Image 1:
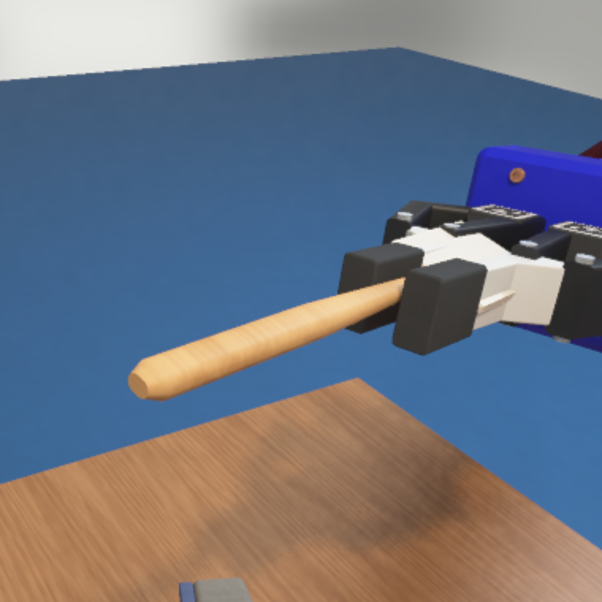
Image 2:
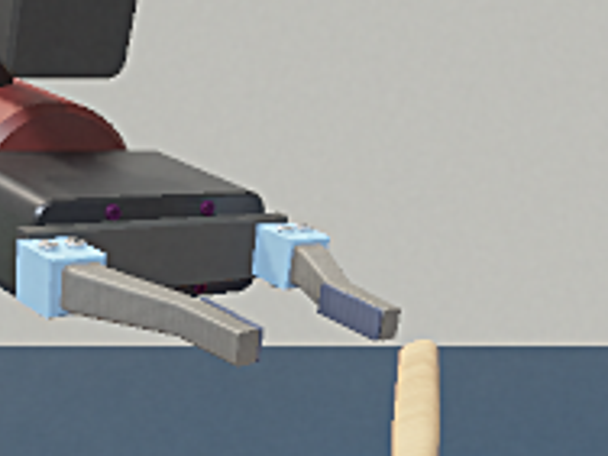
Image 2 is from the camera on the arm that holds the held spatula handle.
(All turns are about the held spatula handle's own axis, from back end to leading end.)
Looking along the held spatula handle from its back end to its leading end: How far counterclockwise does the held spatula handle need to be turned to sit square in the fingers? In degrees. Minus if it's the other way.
-19
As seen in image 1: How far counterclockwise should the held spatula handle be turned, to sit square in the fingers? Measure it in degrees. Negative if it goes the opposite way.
19
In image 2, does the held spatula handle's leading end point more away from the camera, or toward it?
Away
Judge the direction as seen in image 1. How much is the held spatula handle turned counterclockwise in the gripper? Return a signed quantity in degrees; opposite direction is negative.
-19
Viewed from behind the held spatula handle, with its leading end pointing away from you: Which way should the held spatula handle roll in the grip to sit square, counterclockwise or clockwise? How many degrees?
Clockwise, 19 deg
